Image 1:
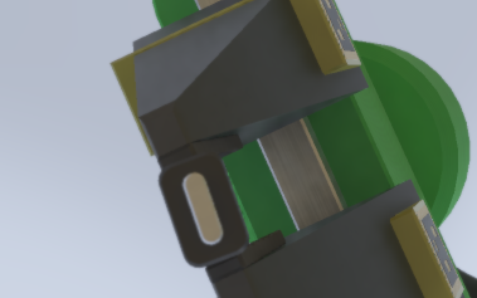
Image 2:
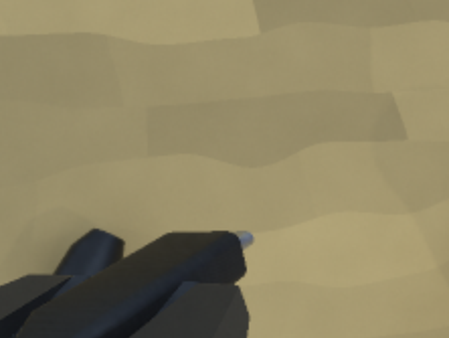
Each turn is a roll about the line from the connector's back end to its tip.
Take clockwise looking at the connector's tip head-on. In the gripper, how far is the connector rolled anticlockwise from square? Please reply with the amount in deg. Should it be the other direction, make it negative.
-5

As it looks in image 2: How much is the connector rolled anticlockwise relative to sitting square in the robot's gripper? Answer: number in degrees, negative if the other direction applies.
5
